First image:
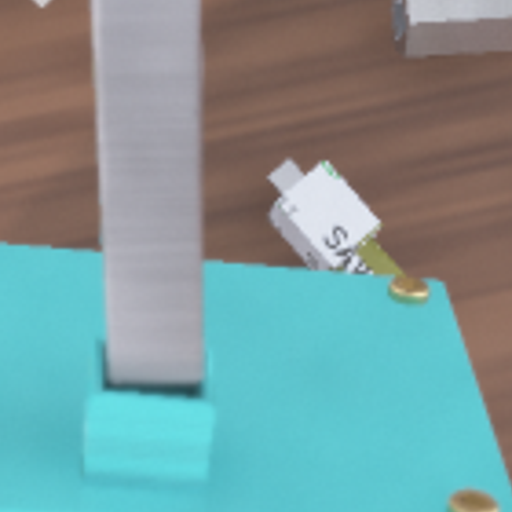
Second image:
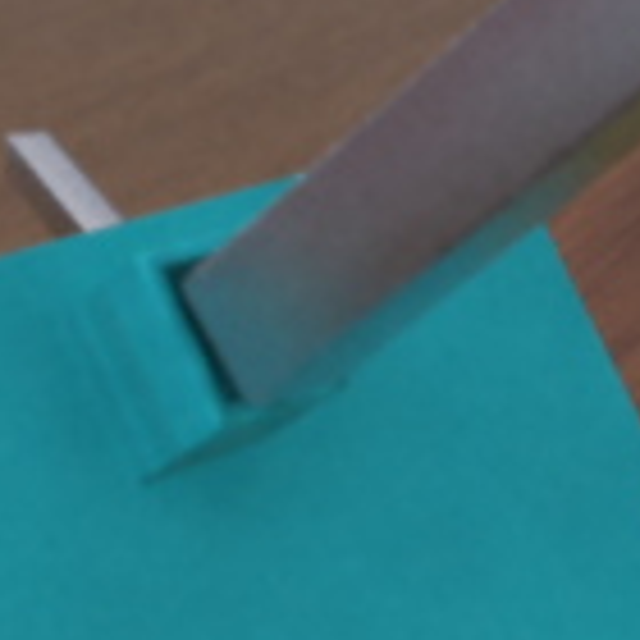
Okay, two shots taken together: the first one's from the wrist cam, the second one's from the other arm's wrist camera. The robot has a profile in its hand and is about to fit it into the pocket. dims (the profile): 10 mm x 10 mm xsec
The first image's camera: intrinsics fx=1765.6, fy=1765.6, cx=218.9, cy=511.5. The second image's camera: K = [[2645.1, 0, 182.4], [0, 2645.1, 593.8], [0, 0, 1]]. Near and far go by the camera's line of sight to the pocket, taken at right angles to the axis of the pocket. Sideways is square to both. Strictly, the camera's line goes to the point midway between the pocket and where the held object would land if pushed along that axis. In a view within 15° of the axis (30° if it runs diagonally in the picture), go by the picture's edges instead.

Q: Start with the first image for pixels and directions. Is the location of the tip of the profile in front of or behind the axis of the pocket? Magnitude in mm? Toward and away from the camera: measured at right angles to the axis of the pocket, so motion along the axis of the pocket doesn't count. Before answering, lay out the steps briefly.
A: The first image: tip at [155, 355], pocket at [152, 370]
The second image: tip at [262, 331], pocket at [247, 319]
Let g be the gap along the axis, d the offset away from the first image's camera, and s the offset to the right in the first image
s ≈ 0.2 mm
In the first image it looks 1.6 mm out along the axis: 0.88 g + 0.48 d = 1.6
In the second image it looks 1.3 mm across the axis (down is positive): 0.96 d - 0.29 s = 1.3
Solving: g = 1.0 mm, d = 1.4 mm
Answer: Behind, 1.4 mm
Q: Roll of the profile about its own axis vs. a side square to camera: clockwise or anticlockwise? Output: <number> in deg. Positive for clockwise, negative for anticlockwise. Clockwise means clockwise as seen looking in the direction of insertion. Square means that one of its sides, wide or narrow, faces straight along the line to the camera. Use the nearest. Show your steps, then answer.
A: Across its tip, its midline runs from [108, 356] to [202, 354]
Square to the camera, that would run from [108, 356] to [202, 354]
So it's rolled about 0°
Answer: 0
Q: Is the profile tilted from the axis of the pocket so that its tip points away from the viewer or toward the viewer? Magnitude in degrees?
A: Away, 5°
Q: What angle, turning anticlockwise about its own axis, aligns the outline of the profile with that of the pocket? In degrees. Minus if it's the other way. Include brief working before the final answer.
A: Across its tip, its midline runs from [108, 356] to [202, 354]
Matched to the pocket, that would run from [108, 356] to [202, 354]
So it's rolled about 0°
Answer: 0
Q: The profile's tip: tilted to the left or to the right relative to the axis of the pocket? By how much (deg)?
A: Right, 6°
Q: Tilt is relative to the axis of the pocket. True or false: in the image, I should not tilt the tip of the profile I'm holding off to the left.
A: False
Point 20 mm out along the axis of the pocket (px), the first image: [170, 194]
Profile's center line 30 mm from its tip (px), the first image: [148, 91]
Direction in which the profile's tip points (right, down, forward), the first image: [0.00, 0.78, 0.62]
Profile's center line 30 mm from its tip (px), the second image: [566, 79]
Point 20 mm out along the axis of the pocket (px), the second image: [428, 187]
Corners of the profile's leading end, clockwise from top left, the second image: [178, 280], [273, 257], [343, 381], [251, 409]
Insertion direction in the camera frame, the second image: [-0.54, 0.33, 0.77]
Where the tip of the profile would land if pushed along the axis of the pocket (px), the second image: [253, 338]
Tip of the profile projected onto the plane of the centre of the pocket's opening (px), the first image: [154, 364]
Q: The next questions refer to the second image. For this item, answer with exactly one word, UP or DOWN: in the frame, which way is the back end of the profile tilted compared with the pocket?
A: UP
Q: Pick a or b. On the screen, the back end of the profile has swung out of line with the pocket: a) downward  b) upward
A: b
